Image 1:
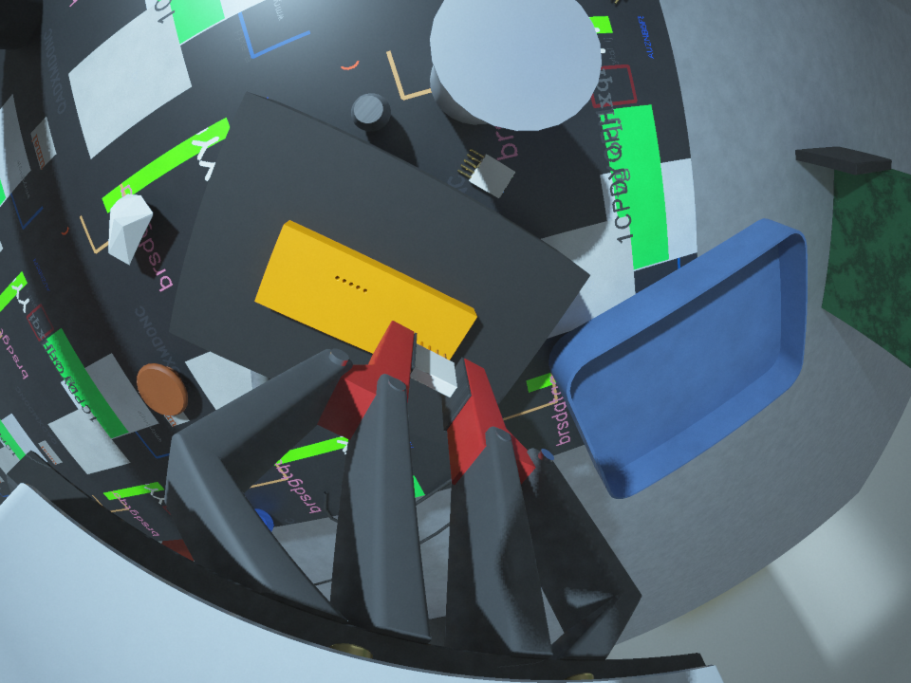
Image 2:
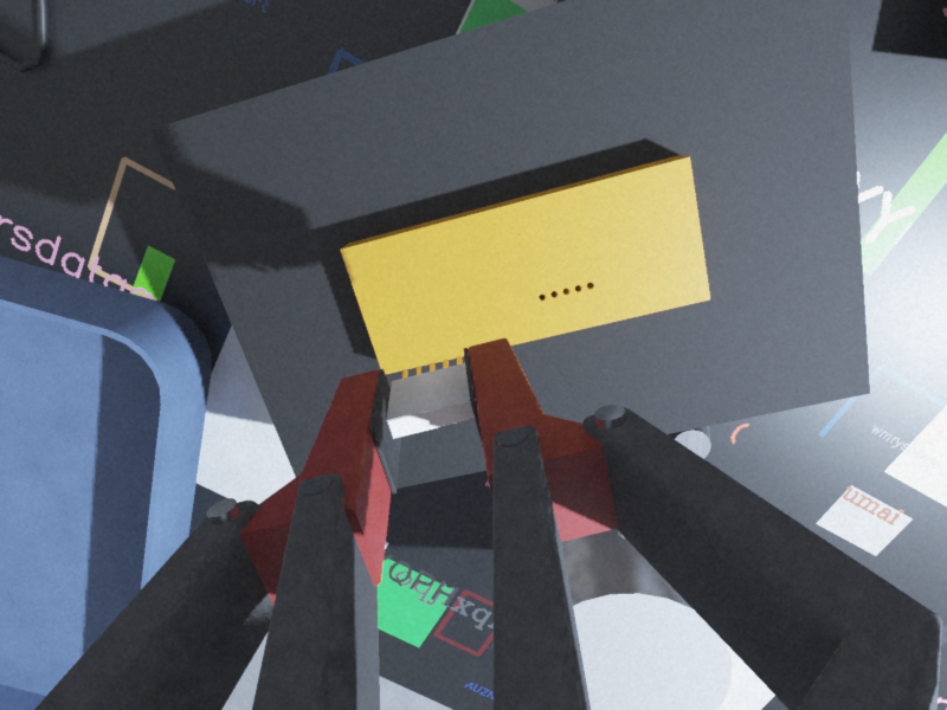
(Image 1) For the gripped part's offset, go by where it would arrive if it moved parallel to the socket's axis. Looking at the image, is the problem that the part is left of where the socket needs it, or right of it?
It's right of it.

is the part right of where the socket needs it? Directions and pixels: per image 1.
yes

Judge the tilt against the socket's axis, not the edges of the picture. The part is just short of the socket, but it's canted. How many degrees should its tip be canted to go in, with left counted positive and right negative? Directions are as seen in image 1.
+5°

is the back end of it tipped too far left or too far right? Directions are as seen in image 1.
left

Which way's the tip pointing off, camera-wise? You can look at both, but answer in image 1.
Away from the camera.

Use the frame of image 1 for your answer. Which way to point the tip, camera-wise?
Toward the camera.

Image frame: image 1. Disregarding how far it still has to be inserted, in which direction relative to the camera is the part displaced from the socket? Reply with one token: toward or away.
away

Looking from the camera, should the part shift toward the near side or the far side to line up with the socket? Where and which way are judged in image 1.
Near side

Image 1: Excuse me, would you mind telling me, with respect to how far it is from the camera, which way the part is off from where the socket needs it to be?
Too far from the camera
